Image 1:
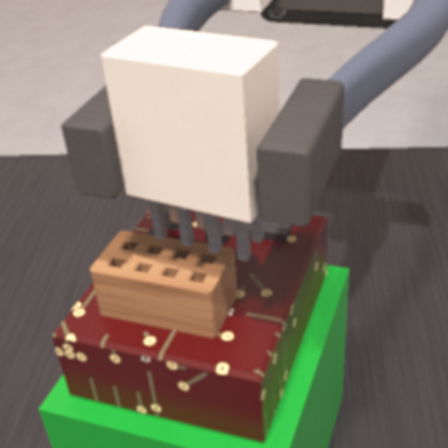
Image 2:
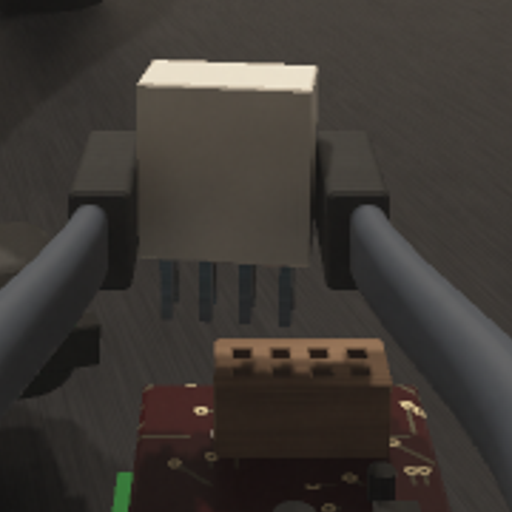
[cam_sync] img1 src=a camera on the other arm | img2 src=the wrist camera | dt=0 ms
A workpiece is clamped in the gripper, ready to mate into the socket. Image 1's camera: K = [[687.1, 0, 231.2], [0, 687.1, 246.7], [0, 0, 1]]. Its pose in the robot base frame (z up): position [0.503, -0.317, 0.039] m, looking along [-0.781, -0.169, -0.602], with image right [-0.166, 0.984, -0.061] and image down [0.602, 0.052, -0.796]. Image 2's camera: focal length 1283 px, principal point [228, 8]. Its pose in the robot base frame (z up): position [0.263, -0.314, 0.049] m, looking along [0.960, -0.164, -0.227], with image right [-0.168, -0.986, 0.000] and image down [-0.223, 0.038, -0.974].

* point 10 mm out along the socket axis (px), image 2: [301, 290]
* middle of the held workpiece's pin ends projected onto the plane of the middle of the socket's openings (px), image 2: [228, 359]
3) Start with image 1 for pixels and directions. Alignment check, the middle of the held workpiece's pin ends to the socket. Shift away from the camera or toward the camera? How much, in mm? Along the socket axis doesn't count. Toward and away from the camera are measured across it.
4.7 mm away
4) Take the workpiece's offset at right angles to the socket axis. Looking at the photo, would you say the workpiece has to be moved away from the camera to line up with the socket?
Yes
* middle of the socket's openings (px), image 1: [162, 259]
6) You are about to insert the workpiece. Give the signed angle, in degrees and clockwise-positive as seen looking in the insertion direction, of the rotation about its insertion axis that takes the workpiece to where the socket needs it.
-7°
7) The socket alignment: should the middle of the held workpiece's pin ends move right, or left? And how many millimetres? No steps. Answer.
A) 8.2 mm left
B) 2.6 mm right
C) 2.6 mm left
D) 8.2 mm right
A
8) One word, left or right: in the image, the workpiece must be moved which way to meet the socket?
left
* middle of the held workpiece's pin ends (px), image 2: [228, 311]
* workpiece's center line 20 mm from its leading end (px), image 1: [197, 127]
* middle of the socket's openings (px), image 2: [300, 361]
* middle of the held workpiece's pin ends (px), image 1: [209, 237]
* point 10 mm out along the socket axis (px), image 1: [155, 212]
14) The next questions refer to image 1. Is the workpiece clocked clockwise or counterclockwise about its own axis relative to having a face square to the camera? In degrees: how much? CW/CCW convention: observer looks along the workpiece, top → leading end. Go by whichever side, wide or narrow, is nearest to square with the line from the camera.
32° clockwise
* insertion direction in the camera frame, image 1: [0.06, 0.80, 0.60]
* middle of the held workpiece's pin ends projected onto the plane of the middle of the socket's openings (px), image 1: [212, 270]
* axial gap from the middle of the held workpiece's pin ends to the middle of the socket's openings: 6.8 mm
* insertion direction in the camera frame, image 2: [0.00, 0.97, 0.23]
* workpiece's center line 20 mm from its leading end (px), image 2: [228, 166]
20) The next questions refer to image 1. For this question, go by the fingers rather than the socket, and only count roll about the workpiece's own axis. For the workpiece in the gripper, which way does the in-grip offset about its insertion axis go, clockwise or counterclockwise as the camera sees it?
clockwise
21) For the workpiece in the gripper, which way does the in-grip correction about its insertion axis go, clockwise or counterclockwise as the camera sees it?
counterclockwise
